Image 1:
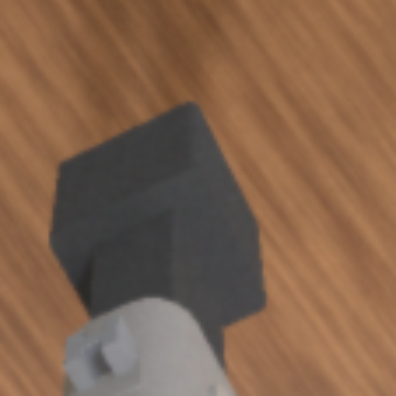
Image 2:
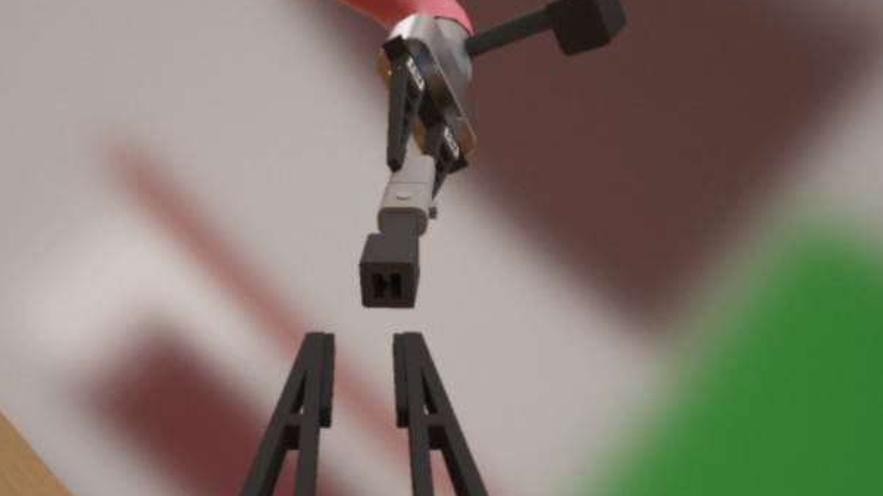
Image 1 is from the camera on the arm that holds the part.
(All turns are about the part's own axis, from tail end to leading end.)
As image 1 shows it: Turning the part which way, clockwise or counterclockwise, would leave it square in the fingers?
Clockwise
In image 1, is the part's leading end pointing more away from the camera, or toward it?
Away
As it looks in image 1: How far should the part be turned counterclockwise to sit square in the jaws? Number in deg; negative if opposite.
-26
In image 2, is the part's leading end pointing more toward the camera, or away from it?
Toward
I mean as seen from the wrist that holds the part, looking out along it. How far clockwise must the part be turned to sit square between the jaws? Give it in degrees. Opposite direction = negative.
26
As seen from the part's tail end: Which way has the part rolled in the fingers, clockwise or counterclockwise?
Counterclockwise
